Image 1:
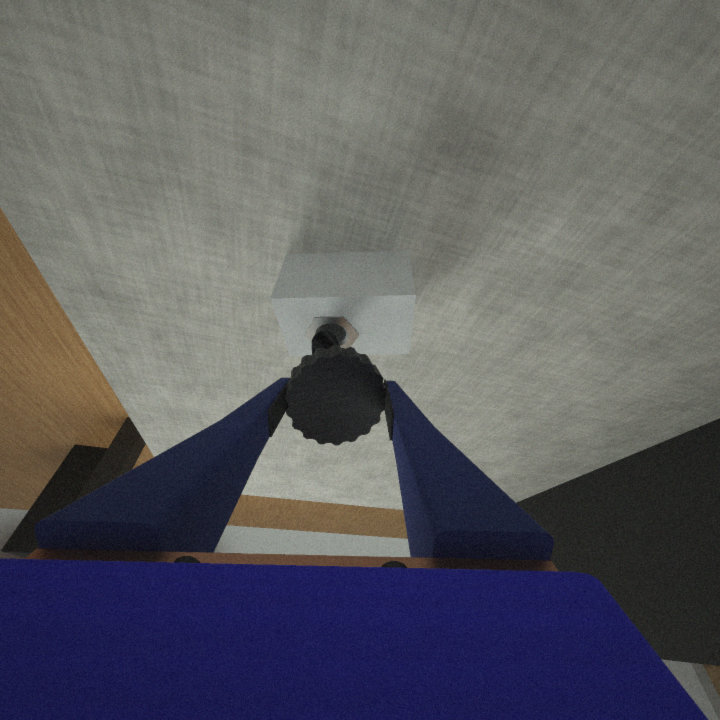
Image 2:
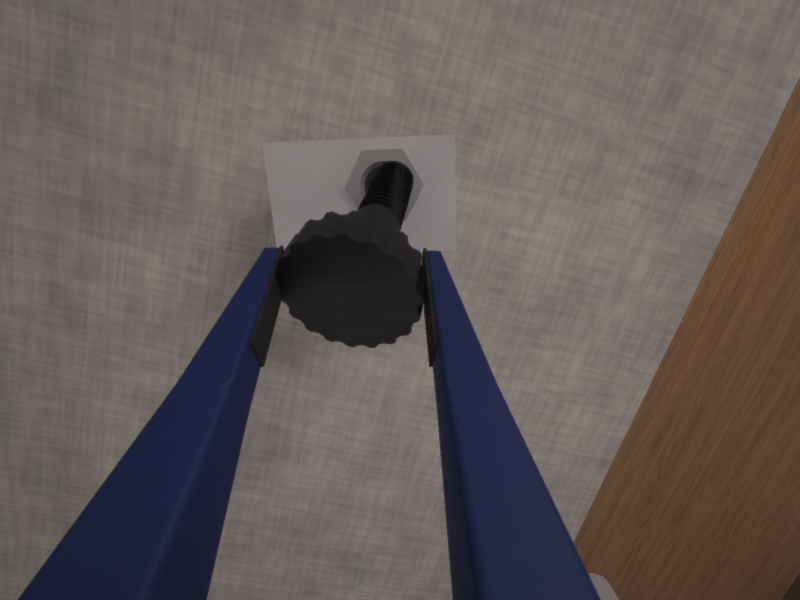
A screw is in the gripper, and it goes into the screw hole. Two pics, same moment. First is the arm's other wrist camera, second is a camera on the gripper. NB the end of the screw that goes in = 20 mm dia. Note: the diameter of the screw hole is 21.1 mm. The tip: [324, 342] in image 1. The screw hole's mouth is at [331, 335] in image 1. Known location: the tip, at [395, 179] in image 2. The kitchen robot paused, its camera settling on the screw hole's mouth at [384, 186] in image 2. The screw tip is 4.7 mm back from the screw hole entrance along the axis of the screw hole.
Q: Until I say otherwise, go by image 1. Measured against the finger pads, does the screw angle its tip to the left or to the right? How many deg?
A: 11° left
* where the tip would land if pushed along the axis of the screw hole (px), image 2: [394, 180]

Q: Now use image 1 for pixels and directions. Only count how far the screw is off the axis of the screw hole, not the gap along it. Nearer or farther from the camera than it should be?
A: farther
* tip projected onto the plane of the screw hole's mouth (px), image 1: [325, 338]
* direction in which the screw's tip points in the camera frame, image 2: [0.16, -0.67, 0.73]
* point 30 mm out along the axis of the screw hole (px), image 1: [328, 366]

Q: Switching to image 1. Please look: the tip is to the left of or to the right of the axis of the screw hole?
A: left

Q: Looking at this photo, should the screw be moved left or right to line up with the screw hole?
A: It should be moved right.

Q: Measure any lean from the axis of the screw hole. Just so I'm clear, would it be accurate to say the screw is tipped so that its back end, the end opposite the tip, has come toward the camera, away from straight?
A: Yes
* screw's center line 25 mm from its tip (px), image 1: [327, 354]

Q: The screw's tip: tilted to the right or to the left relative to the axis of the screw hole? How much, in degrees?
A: 7° left

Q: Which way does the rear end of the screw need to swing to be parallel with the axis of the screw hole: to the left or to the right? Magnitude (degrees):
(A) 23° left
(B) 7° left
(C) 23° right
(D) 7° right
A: B
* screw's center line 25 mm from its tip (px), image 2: [385, 202]
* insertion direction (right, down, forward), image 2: [-0.05, -0.25, 0.97]
